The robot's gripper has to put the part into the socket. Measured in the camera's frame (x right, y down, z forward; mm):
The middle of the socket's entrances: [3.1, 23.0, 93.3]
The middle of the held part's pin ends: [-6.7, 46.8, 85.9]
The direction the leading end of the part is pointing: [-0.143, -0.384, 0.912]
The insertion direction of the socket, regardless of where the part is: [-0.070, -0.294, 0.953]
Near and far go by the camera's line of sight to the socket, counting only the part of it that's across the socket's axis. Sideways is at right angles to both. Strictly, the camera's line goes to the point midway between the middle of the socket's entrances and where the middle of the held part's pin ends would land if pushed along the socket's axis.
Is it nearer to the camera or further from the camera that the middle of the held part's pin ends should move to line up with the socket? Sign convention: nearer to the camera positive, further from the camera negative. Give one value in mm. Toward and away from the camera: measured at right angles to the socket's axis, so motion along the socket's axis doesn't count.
19.9

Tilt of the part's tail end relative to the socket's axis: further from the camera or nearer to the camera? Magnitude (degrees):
Further, 6°

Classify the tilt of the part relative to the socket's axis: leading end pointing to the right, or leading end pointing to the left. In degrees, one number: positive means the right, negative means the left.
-4

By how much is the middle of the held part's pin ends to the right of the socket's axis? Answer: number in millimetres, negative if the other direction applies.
-11.9
